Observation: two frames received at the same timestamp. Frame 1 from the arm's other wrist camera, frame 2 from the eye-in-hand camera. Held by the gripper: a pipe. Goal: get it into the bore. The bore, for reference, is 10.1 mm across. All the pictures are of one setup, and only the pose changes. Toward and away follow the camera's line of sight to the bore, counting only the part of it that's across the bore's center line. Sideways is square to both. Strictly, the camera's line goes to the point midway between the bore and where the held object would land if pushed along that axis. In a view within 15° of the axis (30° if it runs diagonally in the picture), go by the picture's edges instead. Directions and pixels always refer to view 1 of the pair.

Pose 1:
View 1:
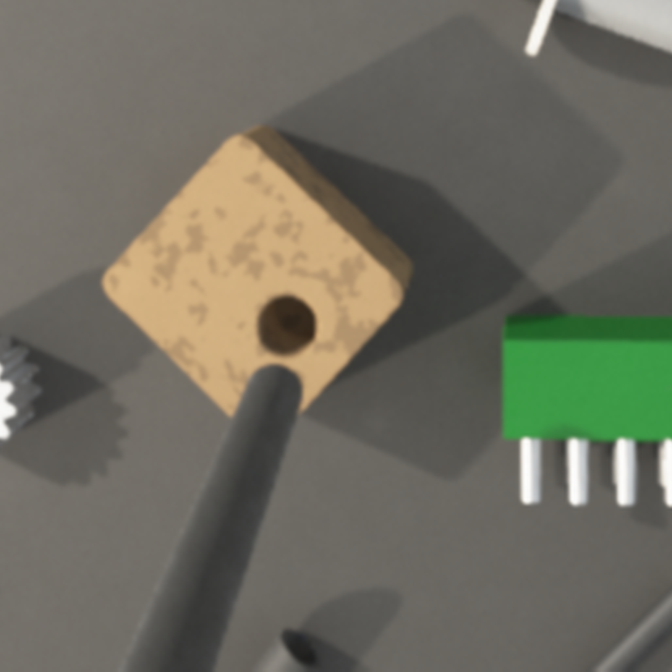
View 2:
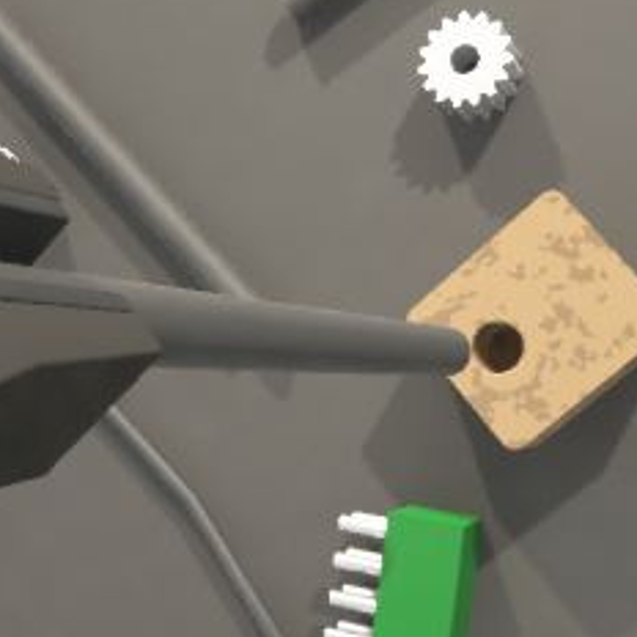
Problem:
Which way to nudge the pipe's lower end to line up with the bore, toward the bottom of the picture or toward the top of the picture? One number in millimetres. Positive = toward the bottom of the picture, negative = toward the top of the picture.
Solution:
-3.6
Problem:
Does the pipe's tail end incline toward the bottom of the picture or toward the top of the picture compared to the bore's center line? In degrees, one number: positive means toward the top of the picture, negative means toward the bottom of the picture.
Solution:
-6
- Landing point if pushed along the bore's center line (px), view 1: (302, 348)

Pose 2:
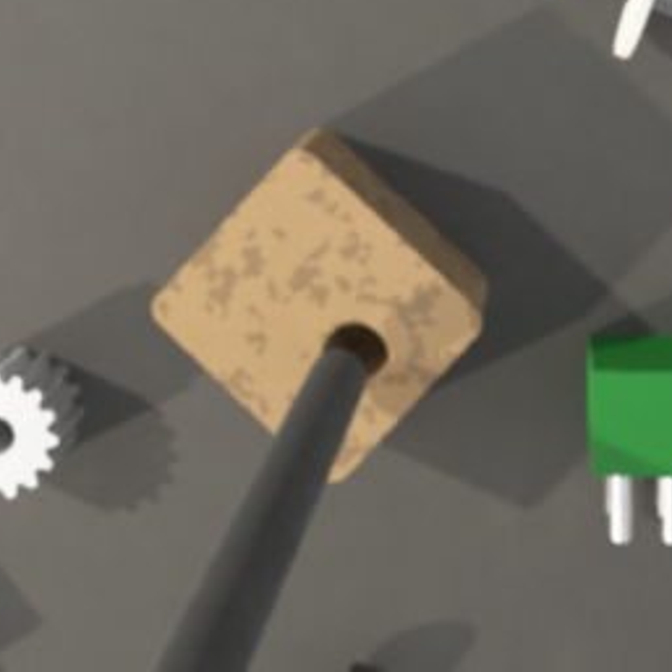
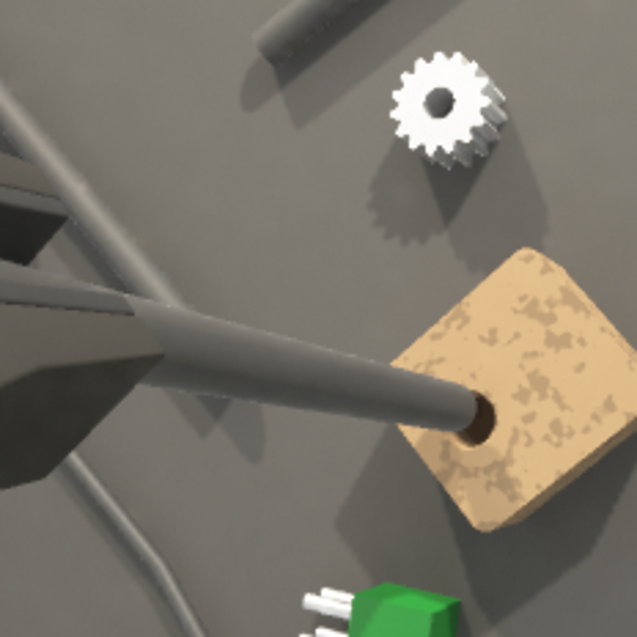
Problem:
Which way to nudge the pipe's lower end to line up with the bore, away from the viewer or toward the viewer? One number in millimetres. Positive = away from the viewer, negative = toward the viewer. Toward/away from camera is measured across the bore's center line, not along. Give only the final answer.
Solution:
-1.9
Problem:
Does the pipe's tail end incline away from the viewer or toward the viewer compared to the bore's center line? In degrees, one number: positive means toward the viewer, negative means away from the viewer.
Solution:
-4
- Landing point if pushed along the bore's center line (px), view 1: (343, 365)

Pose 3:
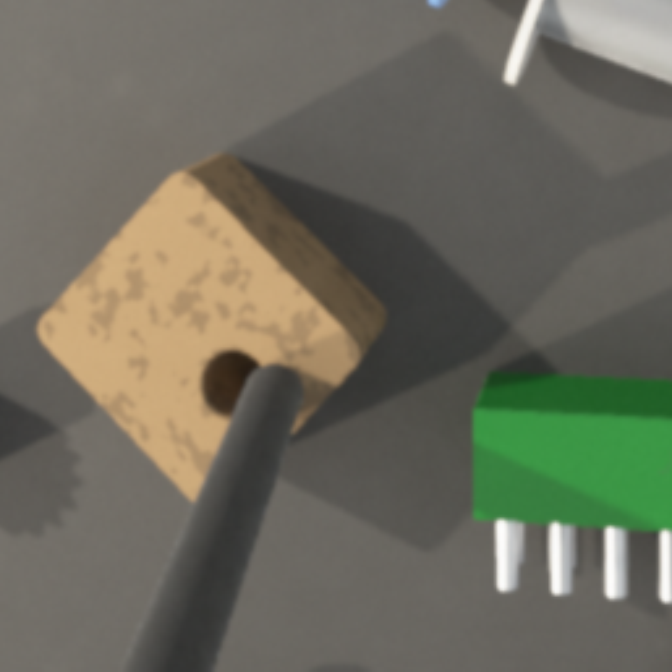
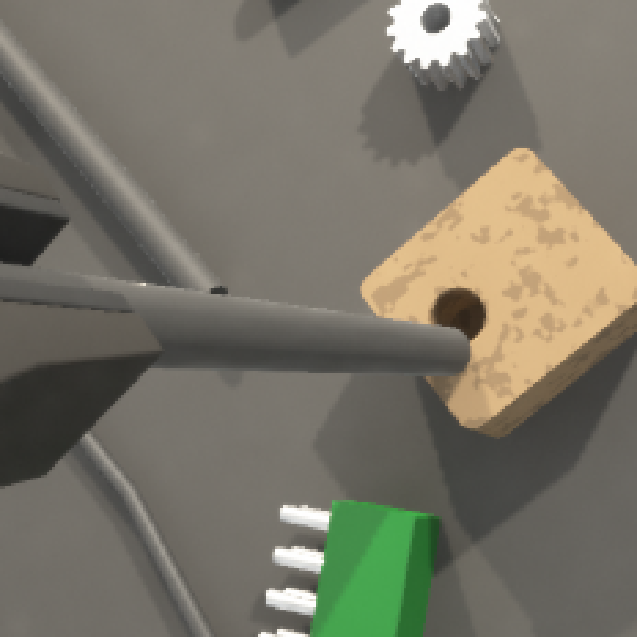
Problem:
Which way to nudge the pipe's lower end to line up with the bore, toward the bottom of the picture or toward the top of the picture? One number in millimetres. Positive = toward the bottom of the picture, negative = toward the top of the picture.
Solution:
-0.4
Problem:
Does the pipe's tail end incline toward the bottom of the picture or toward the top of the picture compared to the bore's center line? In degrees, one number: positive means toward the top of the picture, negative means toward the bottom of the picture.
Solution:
-4
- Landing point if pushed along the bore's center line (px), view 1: (276, 390)

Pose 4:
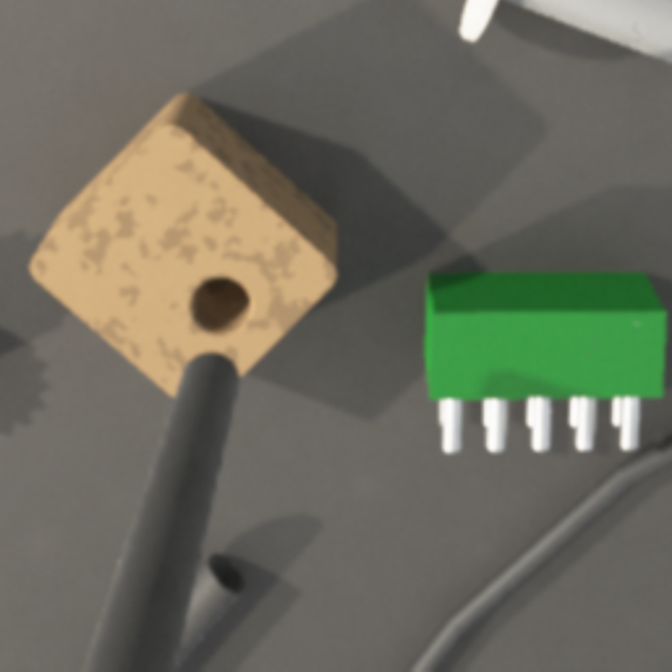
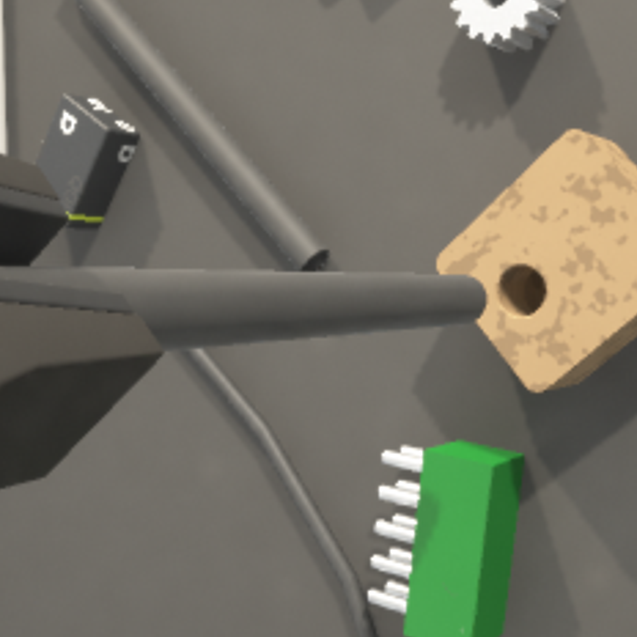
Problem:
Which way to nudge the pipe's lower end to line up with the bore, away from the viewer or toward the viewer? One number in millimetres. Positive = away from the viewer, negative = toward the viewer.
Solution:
+1.1
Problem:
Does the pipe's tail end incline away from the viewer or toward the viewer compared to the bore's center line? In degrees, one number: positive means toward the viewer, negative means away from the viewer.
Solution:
+4
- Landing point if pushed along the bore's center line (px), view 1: (229, 301)
